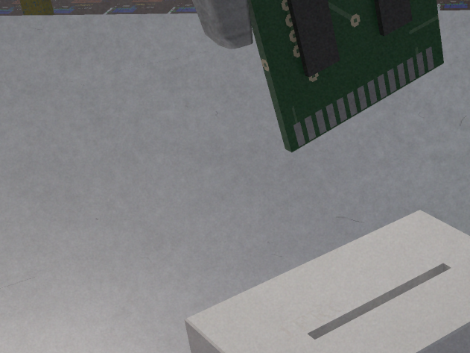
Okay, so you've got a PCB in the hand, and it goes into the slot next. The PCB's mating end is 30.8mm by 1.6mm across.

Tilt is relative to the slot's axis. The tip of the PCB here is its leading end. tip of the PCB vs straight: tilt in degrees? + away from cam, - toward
+6.3°
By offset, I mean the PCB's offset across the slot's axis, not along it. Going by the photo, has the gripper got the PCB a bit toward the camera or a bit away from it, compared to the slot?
A bit away from the camera, 1.6 mm.
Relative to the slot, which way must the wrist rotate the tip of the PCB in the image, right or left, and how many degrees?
Left, 7.7 degrees
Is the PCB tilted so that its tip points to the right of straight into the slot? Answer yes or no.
yes
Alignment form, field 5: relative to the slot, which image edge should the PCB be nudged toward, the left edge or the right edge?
Right edge
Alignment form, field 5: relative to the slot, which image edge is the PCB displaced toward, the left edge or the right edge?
Left edge
